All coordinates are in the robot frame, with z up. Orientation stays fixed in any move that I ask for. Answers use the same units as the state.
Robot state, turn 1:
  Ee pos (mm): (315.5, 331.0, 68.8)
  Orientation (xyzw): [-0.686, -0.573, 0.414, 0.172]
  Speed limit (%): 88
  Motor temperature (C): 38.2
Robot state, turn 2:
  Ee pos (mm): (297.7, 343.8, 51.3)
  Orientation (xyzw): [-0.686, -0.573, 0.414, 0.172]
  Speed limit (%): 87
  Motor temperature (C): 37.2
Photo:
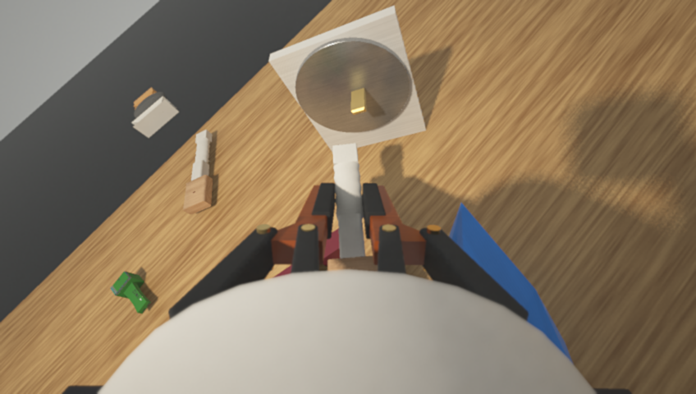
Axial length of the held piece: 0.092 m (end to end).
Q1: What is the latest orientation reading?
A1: [-0.686, -0.573, 0.414, 0.172]
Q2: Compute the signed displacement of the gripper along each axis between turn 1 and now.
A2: (-17.8, 12.8, -17.5)
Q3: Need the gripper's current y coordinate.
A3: 343.8 mm
